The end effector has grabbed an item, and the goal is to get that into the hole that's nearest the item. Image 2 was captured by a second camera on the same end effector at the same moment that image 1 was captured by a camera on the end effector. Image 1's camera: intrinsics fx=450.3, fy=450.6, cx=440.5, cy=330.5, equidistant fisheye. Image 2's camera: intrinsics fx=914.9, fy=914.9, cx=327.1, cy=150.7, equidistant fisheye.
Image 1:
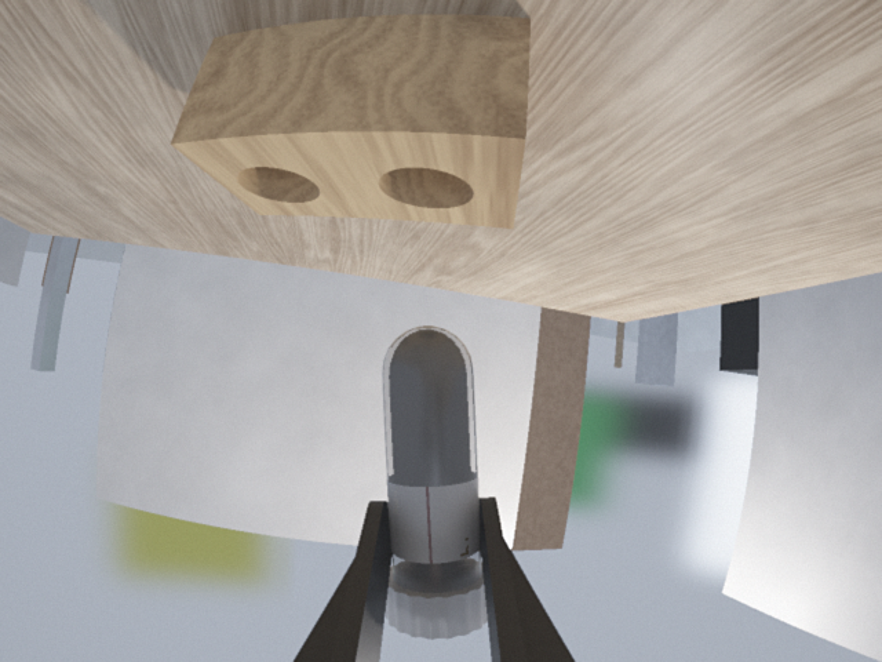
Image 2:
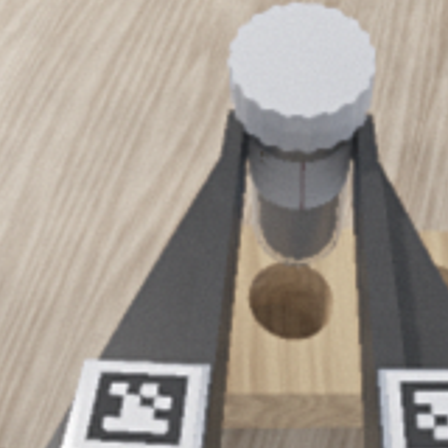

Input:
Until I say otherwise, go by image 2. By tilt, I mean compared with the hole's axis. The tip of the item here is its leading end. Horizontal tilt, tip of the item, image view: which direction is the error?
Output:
Right
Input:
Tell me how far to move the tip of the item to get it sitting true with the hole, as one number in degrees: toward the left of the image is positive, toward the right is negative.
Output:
9°
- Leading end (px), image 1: [425, 326]
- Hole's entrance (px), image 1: [425, 189]
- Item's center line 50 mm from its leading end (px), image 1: [435, 534]
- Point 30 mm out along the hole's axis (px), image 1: [409, 305]
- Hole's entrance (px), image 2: [291, 300]
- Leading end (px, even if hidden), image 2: [297, 242]
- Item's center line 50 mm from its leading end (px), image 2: [300, 126]
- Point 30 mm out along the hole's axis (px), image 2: [311, 252]
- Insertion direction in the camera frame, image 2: [-0.20, 0.54, 0.82]
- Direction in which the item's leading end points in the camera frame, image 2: [-0.04, 0.55, 0.83]
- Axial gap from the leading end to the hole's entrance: 34.7 mm
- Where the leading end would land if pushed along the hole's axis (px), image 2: [275, 298]
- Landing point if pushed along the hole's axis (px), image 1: [443, 191]
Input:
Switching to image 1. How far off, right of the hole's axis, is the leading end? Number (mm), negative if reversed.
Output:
+4.4
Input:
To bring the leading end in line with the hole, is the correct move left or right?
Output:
Left
